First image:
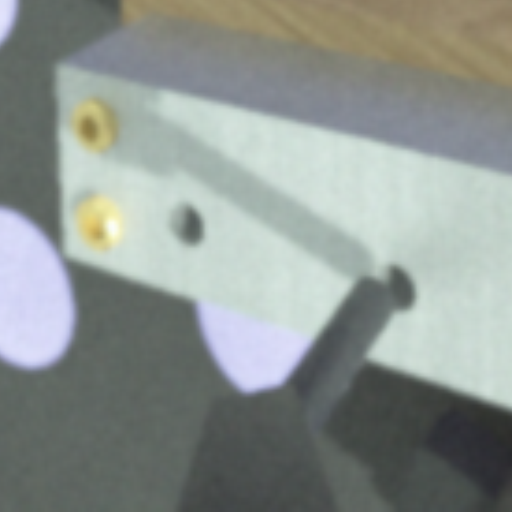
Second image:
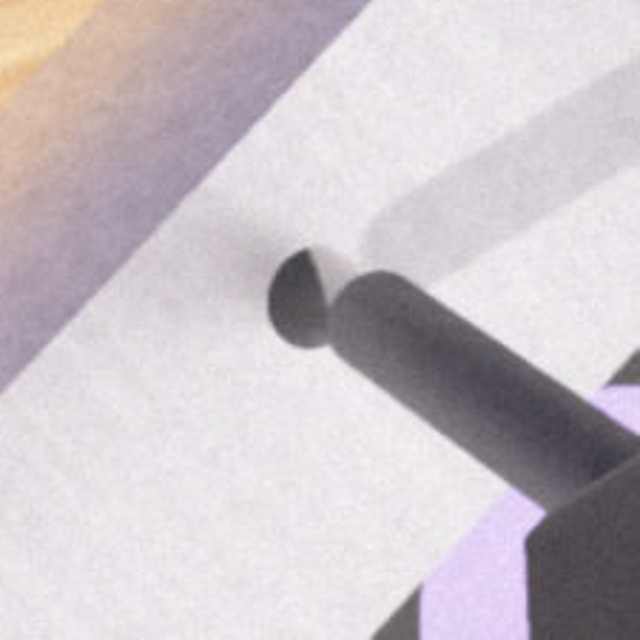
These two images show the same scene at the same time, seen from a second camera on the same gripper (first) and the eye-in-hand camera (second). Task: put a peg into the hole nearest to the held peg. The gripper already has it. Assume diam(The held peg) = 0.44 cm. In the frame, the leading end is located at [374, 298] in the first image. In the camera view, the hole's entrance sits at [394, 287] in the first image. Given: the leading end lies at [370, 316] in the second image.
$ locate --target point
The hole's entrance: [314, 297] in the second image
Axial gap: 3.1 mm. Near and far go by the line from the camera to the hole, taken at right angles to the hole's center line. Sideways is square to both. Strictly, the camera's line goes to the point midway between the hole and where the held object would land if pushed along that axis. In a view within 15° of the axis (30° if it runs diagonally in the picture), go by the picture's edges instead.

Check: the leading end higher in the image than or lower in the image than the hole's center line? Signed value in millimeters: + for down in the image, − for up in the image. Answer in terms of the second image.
-0.3
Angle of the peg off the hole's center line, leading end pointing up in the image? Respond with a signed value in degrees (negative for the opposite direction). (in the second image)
6
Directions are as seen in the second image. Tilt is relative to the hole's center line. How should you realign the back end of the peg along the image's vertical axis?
Tilt it up
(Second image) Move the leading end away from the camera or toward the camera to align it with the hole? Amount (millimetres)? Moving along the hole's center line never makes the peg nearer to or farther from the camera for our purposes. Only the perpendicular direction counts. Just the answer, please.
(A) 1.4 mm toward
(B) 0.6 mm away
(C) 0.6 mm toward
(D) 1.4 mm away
C
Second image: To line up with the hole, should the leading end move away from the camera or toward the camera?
Toward
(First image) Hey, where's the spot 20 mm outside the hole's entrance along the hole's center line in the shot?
[282, 413]
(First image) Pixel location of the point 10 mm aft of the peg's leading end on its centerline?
[331, 360]
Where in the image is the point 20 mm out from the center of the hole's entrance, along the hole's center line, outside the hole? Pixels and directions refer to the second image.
[615, 439]
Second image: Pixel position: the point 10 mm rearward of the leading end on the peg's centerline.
[499, 408]
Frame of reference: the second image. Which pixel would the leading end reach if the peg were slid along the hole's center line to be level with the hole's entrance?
[328, 297]
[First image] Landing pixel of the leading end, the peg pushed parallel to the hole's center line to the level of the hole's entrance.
[389, 281]
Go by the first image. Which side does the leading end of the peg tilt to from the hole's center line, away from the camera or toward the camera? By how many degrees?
5° away
